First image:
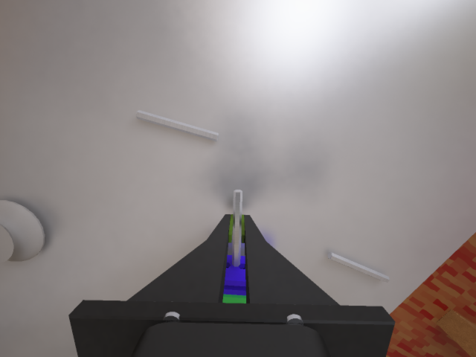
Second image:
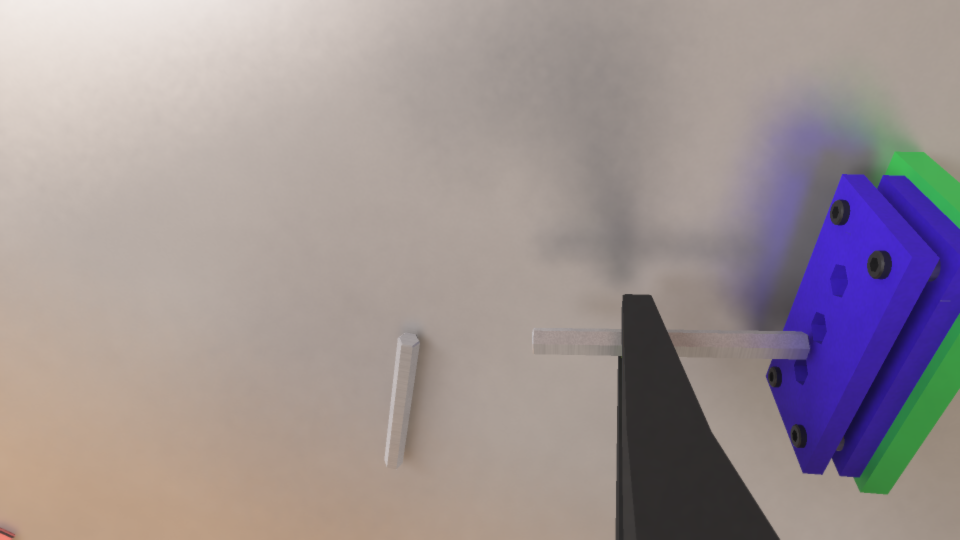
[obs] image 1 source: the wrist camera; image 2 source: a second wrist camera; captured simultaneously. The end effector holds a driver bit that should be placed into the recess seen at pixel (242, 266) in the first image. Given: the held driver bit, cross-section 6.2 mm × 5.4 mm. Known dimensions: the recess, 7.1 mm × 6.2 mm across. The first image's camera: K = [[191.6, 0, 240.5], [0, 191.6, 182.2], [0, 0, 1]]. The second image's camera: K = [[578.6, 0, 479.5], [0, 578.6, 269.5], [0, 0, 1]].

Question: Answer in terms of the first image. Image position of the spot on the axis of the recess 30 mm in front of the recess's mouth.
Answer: [246, 230]
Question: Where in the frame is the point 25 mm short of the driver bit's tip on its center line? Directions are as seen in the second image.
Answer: [684, 343]
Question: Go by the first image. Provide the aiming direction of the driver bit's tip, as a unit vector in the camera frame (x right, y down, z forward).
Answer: [-0.03, 0.97, 0.24]
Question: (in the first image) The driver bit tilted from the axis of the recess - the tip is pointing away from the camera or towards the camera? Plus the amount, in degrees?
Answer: 0°
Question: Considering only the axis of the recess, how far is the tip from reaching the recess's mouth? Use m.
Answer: 0.0012 m
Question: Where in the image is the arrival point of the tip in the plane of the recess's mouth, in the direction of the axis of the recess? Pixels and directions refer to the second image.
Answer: [811, 345]
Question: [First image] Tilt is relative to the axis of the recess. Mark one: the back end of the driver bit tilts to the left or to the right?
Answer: left
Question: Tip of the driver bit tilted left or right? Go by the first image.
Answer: Right
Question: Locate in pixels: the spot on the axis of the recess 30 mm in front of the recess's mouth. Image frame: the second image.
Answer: [670, 320]
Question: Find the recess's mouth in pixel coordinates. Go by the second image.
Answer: [818, 327]
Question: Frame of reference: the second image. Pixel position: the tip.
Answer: [805, 345]
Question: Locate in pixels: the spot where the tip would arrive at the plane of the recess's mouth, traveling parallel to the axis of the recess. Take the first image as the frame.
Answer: [236, 265]
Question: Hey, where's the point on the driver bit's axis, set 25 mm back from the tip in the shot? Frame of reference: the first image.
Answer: [236, 234]
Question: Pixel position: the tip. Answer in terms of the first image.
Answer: [236, 264]
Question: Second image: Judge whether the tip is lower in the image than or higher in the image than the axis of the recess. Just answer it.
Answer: Lower
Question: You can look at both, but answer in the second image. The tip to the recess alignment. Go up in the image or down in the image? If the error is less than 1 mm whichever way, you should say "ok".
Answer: Up
